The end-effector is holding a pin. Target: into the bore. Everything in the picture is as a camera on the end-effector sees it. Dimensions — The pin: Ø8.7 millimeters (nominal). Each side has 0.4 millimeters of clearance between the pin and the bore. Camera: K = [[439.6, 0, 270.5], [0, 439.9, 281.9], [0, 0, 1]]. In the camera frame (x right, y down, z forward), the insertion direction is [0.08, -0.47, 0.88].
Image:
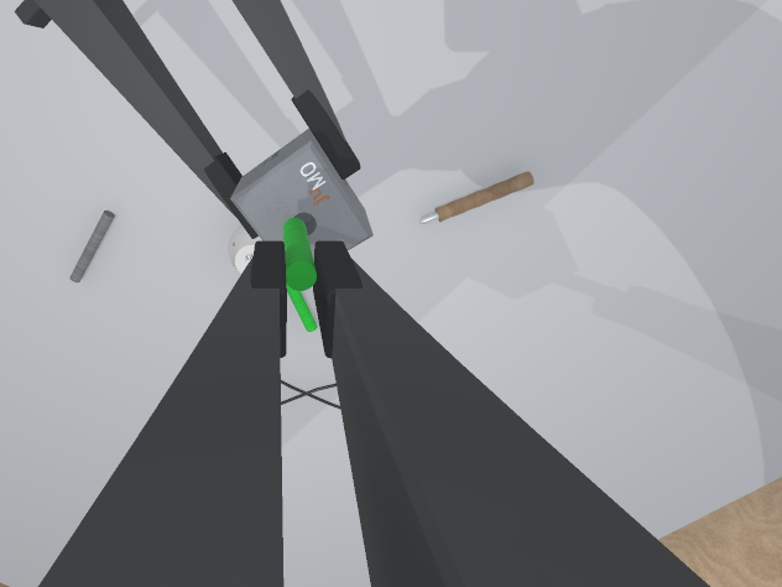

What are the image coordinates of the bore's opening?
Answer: (303, 224)
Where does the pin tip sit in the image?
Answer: (294, 229)
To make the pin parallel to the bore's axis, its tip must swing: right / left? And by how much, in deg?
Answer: right, 4°
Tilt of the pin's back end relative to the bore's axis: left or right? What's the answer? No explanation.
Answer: right
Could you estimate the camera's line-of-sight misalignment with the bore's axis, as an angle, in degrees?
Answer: 21°
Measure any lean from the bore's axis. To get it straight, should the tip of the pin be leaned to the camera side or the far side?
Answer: Lean it 6° to the camera side.
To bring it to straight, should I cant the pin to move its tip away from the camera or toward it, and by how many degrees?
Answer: Tip toward the camera, 6°
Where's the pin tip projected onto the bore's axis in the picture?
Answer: (303, 225)
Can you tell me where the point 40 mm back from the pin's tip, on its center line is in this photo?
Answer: (299, 266)
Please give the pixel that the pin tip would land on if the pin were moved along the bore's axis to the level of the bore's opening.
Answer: (294, 227)
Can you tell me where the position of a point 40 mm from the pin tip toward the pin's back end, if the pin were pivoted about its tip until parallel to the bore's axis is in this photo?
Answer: (289, 279)
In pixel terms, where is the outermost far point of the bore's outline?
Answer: (303, 236)
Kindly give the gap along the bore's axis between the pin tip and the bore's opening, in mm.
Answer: 1 mm
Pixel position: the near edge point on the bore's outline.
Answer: (304, 212)
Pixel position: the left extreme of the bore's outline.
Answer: (291, 223)
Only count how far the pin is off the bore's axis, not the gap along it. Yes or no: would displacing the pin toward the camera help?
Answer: Yes
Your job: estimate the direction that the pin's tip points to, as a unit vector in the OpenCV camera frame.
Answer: [0.01, -0.38, 0.92]
